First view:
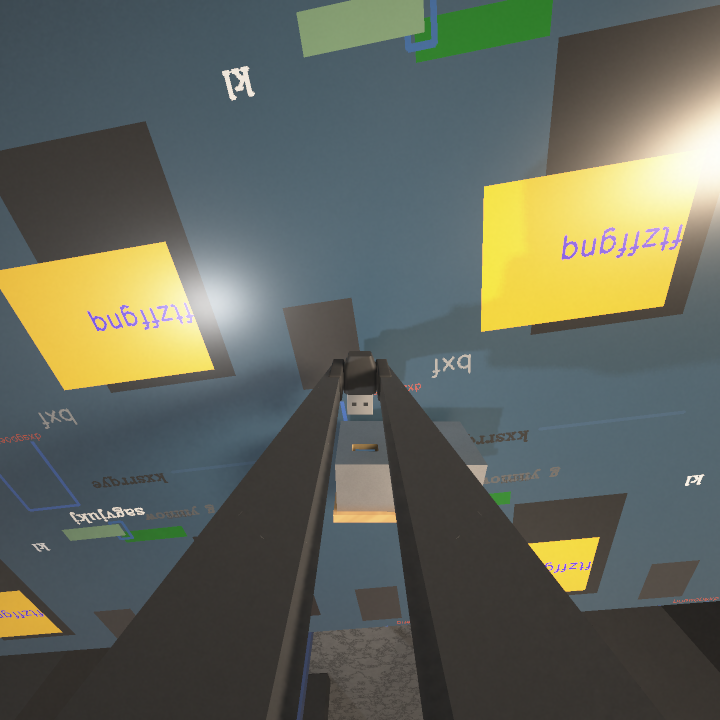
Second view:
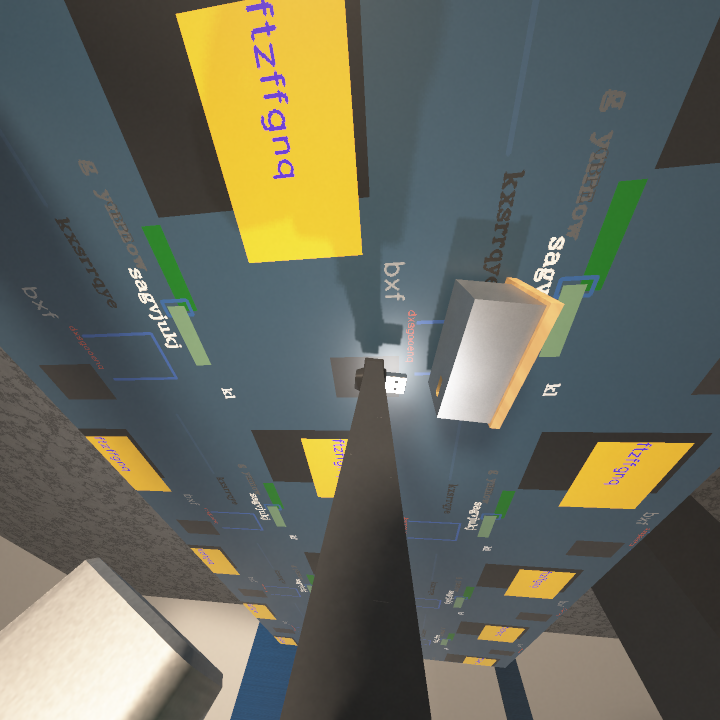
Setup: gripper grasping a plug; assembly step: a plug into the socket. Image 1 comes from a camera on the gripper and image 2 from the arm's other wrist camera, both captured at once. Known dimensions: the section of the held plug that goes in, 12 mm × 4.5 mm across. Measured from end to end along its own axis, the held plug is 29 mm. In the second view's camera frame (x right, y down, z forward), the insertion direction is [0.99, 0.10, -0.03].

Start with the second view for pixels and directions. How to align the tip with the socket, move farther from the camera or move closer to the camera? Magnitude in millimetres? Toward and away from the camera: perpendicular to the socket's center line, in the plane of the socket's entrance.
3.4 mm closer

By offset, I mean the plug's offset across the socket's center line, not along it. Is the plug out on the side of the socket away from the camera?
Yes
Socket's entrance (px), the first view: (365, 447)
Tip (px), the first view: (359, 412)
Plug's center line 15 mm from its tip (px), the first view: (359, 383)
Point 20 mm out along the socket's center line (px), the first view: (365, 412)
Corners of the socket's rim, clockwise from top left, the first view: (352, 444), (377, 444), (378, 451), (352, 451)
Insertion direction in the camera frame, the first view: [0.00, 0.94, 0.35]
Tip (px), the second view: (405, 384)
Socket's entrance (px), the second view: (439, 386)
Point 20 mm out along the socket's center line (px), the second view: (403, 382)
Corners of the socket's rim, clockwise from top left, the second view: (440, 374), (442, 380), (437, 397), (435, 392)
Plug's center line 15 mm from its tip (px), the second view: (379, 381)
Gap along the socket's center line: 18.6 mm
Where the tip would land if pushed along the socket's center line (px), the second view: (437, 387)
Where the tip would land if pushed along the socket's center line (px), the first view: (359, 444)
